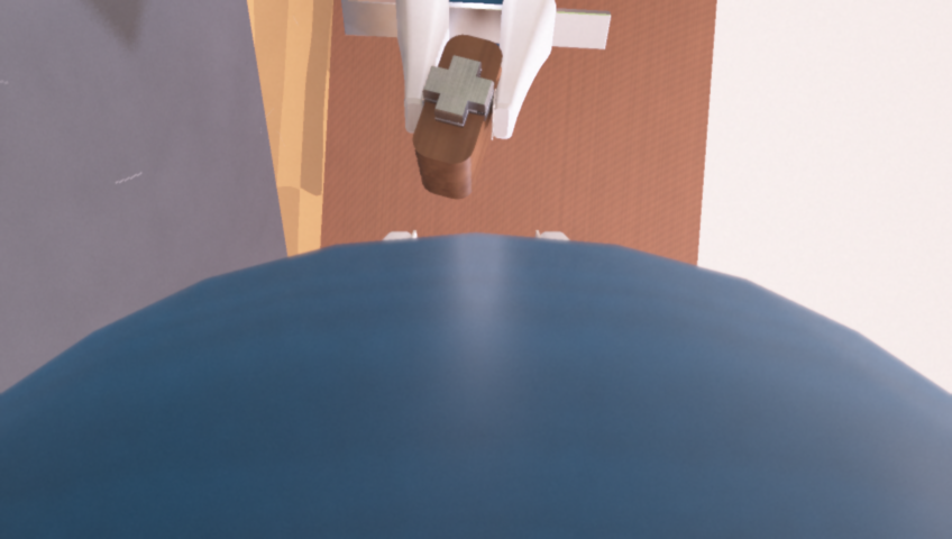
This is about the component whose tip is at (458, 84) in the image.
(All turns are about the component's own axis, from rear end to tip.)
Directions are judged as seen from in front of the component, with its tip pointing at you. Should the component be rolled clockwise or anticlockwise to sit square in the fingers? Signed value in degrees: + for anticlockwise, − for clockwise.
12
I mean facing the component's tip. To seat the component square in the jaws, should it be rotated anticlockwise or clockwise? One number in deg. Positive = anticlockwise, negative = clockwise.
12
